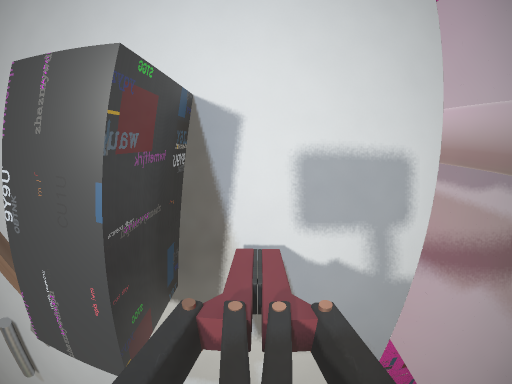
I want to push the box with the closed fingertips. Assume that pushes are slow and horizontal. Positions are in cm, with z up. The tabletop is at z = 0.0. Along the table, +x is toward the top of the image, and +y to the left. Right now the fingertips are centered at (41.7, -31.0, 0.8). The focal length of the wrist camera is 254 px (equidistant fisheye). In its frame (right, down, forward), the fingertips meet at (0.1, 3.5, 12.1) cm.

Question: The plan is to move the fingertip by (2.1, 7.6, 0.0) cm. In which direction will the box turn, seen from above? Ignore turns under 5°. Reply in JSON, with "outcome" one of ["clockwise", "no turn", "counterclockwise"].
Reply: {"outcome": "clockwise"}
